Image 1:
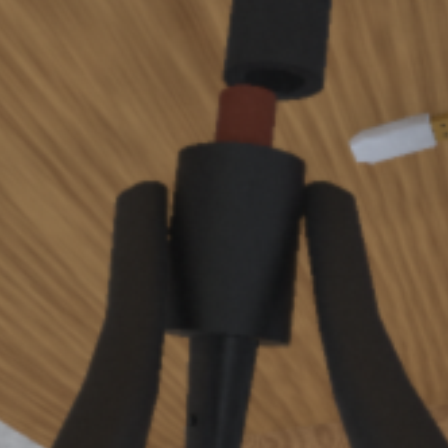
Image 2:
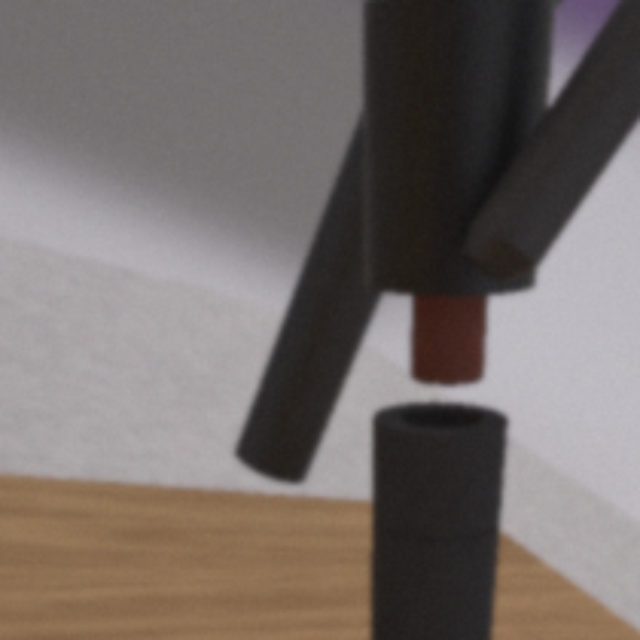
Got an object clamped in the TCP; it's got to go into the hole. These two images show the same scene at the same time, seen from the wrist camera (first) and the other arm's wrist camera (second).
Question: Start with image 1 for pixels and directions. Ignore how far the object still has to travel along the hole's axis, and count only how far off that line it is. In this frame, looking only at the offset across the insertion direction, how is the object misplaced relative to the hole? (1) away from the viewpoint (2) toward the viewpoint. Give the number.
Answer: 2
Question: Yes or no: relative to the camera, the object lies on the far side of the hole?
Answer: No
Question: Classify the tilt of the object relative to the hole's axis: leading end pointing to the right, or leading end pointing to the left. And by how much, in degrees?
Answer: 0 degrees
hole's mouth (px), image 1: (273, 82)
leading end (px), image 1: (248, 95)
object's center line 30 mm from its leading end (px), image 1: (219, 376)
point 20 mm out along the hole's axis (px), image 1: (254, 260)
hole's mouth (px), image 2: (440, 417)
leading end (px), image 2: (447, 378)
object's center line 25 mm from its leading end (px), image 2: (458, 20)
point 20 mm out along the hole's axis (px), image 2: (452, 140)
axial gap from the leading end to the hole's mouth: 0.25 cm
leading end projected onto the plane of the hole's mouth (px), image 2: (445, 408)
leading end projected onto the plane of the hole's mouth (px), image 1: (250, 73)
